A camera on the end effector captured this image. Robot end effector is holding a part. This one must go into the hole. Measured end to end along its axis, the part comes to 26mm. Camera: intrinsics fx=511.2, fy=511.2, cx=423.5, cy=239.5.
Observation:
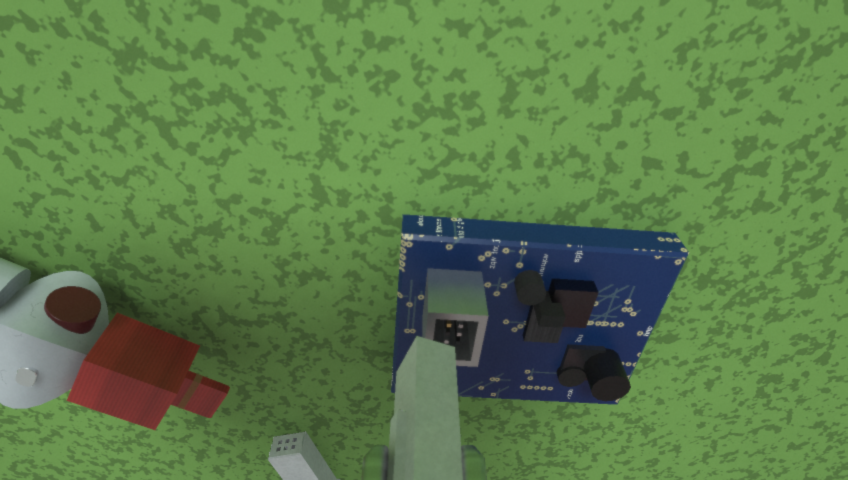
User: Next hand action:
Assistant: Twist the part 17.7 degrees counterclockwise, as seen from its back end. Move the part 5 mm right and 1 mm away from the camera. Then slide it straight in.
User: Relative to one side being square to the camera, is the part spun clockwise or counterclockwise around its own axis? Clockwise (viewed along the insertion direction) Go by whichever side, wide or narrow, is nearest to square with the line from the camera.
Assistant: clockwise
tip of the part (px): [425, 358]
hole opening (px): [453, 340]
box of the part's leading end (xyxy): [396, 334, 454, 380]
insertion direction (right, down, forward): [0.00, -0.58, 0.82]
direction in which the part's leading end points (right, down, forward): [0.00, -0.56, 0.83]
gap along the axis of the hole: 4 mm
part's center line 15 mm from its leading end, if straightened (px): [425, 441]
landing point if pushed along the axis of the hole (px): [425, 338]
